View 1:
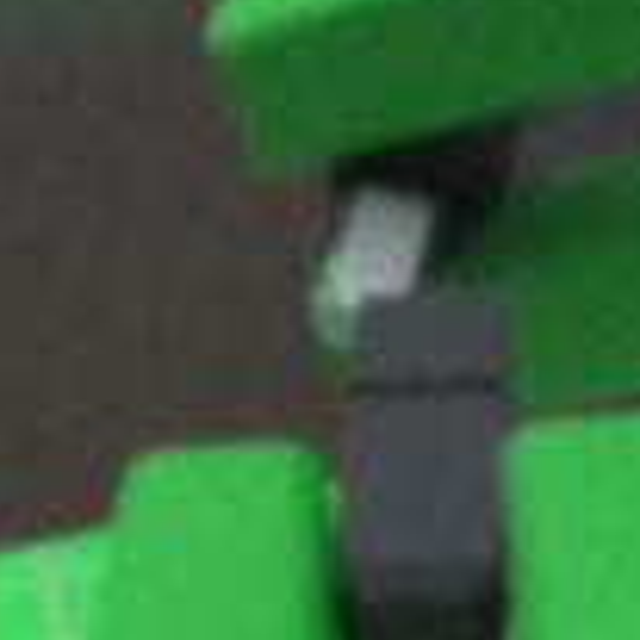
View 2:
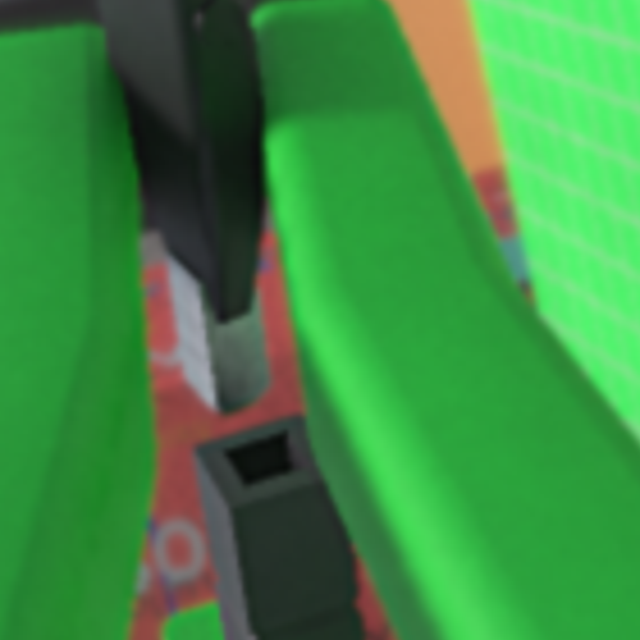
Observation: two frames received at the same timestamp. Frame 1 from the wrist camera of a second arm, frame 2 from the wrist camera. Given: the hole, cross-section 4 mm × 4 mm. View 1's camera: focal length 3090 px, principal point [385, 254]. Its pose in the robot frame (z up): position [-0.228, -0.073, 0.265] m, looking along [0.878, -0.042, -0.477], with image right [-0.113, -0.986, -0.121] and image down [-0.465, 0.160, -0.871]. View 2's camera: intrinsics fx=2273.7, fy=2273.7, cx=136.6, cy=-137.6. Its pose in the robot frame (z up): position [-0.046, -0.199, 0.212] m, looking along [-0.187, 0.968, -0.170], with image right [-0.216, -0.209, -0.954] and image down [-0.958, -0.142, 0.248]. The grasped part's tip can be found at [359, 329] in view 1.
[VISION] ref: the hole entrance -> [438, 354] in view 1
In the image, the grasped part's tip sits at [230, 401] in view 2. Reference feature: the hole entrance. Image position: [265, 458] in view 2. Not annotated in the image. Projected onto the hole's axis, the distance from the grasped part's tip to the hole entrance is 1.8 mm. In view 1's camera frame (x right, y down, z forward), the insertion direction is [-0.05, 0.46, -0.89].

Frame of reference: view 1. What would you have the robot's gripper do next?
Tilt the grasped part's back end 6° left, pivoting on its tip. Twist it 11° clockwise, as seen from its back end. Shift the grasped part 4 mm right. Then push it straight in.

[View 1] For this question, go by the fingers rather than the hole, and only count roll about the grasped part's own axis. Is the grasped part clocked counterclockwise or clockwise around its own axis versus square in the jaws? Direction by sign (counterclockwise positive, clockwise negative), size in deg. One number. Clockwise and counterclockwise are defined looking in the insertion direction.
26
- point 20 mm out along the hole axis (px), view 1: [451, 169]
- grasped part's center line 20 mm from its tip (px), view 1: [423, 142]
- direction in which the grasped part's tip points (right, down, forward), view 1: [-0.16, 0.47, -0.87]
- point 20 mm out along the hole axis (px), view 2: [216, 145]
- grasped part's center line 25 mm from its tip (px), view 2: [177, 32]
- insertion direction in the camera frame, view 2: [0.15, 0.93, 0.33]
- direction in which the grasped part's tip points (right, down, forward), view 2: [0.13, 0.89, 0.44]
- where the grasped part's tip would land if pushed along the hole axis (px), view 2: [235, 427]
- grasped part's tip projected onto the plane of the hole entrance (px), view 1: [357, 347]
